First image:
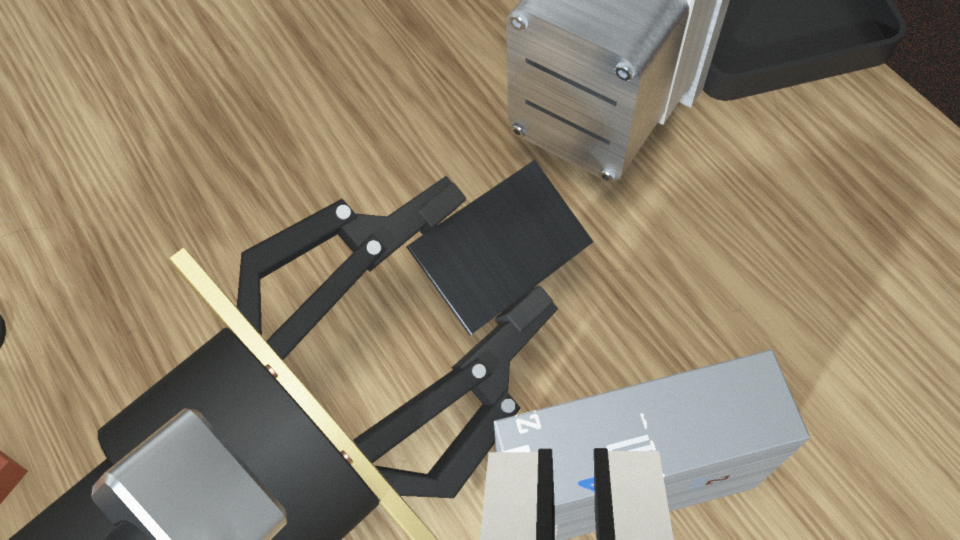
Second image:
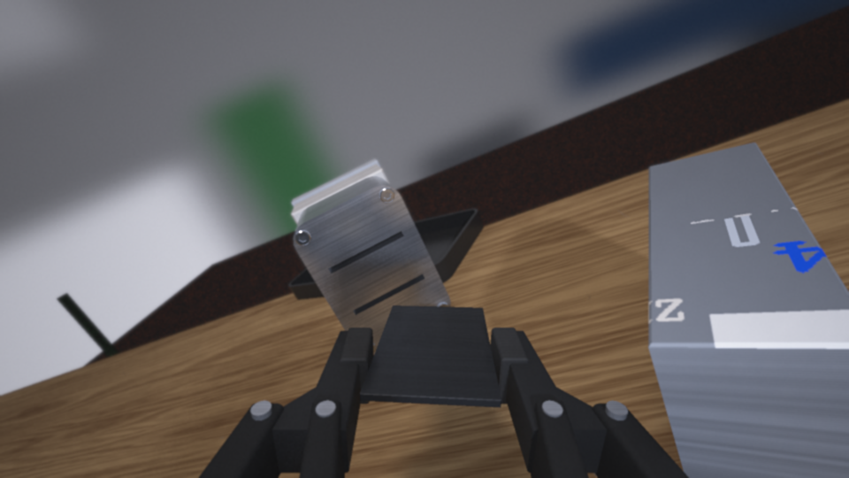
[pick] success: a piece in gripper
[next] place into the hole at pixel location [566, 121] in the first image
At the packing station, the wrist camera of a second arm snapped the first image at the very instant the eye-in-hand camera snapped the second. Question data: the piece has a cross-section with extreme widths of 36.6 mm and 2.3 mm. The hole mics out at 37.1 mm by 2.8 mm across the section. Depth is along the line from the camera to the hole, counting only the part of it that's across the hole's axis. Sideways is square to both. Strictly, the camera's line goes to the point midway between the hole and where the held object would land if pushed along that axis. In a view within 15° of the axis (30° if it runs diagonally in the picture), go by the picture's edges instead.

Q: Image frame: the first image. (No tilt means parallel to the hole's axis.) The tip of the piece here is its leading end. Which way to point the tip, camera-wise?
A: Toward the camera.
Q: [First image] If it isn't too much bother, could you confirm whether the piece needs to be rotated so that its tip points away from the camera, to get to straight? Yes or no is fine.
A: No
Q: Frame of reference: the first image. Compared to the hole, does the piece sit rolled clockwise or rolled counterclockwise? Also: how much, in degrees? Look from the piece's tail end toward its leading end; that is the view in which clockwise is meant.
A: 24° clockwise
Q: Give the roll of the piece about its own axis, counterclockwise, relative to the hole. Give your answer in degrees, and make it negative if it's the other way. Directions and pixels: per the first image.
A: -24
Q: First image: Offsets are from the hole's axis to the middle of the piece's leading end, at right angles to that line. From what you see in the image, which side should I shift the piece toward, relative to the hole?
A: The left
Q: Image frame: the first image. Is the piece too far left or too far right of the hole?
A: right
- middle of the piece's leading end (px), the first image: (563, 201)
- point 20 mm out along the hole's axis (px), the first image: (539, 160)
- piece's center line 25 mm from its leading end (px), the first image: (513, 237)
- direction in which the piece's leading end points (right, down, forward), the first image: [0.74, -0.53, 0.42]
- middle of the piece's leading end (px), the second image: (437, 308)
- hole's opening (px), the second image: (389, 294)
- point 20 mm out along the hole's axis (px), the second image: (396, 313)
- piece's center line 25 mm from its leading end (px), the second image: (434, 337)
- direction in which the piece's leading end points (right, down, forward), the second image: [0.09, -0.22, 0.97]
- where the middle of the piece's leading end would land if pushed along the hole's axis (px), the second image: (421, 282)
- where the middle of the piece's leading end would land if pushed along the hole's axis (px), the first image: (603, 143)
